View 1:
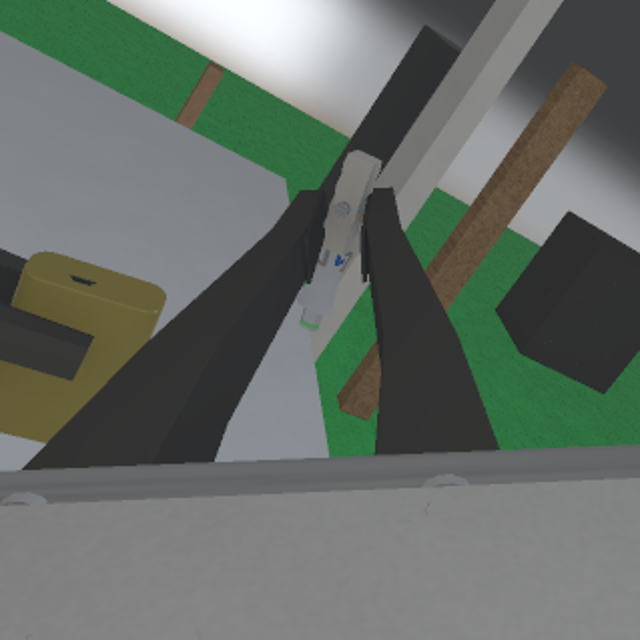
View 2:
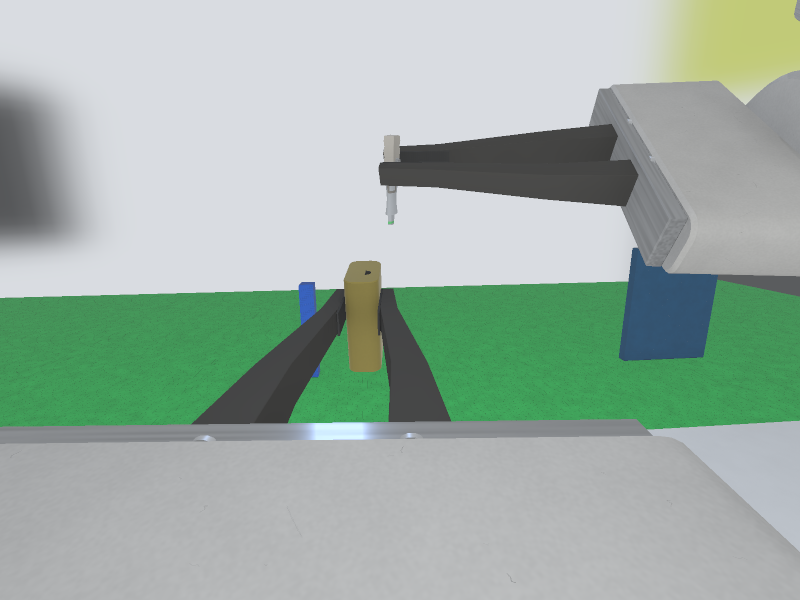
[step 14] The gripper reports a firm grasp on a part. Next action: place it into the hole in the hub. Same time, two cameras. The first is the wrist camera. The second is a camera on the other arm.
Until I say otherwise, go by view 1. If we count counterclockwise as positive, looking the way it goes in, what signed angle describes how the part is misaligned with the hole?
-29°
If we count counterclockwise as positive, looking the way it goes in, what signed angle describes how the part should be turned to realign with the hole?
29°
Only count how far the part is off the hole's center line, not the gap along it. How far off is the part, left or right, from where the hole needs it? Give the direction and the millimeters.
49.6 mm right
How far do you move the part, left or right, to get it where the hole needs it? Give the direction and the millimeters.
49.6 mm left
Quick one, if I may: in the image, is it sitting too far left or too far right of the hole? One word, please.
right
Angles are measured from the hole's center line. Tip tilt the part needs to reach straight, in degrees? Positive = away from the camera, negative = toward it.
-2°
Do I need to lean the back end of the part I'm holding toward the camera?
No.
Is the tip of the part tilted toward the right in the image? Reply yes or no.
yes
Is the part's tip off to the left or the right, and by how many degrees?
The right, 6°
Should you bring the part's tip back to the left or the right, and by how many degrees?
The left, 6°
